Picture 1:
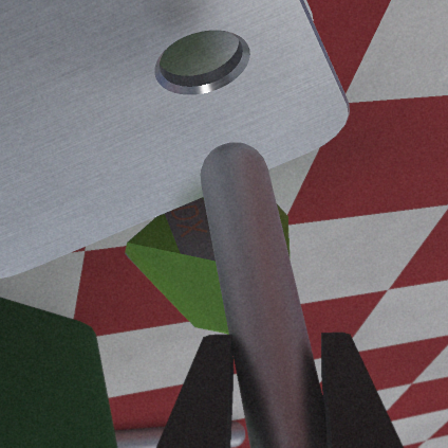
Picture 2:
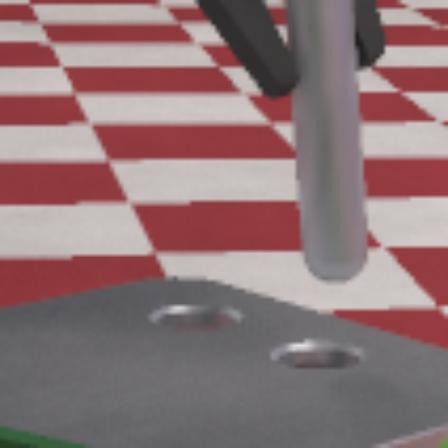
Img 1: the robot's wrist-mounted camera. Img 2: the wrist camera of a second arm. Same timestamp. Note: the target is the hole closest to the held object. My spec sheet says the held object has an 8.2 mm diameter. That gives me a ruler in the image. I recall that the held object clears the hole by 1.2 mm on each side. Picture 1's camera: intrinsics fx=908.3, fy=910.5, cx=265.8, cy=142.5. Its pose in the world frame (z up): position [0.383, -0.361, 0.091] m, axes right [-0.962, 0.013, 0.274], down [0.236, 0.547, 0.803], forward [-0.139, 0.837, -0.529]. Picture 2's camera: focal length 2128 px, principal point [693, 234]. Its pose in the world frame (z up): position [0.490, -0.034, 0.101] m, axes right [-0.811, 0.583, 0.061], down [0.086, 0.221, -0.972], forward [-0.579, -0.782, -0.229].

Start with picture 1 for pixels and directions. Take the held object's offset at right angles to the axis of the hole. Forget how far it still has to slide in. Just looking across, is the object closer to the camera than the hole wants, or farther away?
farther away

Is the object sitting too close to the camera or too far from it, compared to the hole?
Too far

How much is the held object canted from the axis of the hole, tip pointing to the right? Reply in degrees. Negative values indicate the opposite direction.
4

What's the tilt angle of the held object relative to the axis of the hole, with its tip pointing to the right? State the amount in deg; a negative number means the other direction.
4

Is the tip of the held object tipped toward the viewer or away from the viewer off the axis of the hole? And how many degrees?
Away, 2 degrees

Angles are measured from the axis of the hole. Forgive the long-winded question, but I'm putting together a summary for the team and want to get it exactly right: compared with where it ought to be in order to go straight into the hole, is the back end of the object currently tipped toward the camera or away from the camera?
Toward
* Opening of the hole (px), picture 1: [202, 63]
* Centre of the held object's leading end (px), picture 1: [228, 149]
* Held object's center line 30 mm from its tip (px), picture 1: [278, 383]
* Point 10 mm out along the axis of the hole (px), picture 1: [222, 127]
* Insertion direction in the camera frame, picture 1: [-0.27, -0.80, 0.53]
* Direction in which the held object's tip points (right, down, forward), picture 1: [-0.20, -0.80, 0.56]
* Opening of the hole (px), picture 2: [319, 355]
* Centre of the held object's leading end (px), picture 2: [337, 281]
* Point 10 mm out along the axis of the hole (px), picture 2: [321, 280]
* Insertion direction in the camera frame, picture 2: [-0.06, 0.97, 0.23]
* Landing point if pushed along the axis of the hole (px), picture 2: [335, 362]
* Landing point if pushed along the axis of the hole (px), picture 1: [207, 81]

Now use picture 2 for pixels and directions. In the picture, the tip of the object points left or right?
right
